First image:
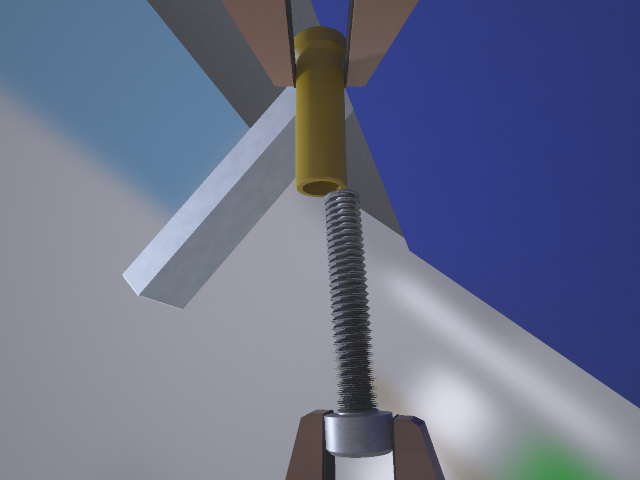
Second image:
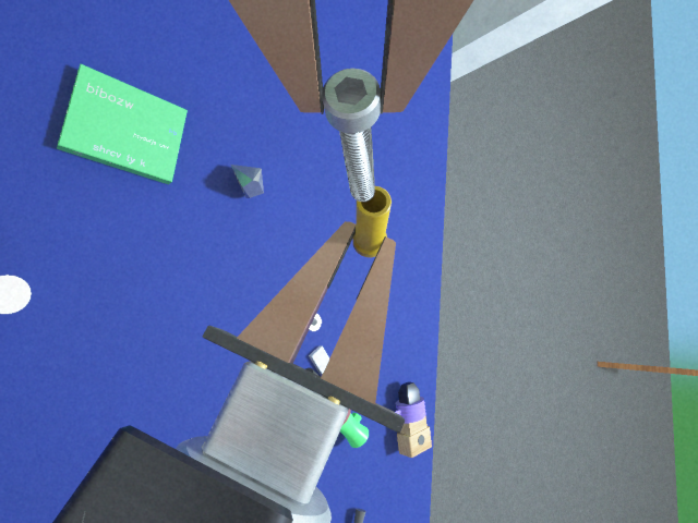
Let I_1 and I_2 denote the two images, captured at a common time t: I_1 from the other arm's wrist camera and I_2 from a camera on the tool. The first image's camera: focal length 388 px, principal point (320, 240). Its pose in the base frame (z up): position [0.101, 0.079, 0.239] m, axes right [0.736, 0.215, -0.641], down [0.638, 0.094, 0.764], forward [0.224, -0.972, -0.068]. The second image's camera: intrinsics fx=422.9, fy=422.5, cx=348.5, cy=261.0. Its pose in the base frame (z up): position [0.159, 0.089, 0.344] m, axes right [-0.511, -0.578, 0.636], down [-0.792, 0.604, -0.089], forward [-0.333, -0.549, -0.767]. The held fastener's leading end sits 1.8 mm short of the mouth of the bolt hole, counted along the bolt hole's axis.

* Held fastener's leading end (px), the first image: (341, 196)
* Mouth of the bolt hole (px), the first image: (321, 188)
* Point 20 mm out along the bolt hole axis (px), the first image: (322, 260)
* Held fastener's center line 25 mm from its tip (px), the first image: (348, 285)
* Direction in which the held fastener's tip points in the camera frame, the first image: [-0.05, -0.94, 0.33]
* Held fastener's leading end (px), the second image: (362, 191)
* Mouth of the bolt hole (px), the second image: (373, 201)
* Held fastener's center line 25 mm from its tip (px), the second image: (359, 161)
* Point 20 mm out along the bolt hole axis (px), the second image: (376, 175)
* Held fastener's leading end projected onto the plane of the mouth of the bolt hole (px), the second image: (362, 193)
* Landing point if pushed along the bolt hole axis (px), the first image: (341, 190)
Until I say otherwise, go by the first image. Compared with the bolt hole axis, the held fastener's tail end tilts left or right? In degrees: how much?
2 degrees right
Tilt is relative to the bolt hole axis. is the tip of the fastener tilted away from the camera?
yes
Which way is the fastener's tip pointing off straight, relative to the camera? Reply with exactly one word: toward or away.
away
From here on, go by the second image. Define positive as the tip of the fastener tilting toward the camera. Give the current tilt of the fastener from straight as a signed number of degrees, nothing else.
-4
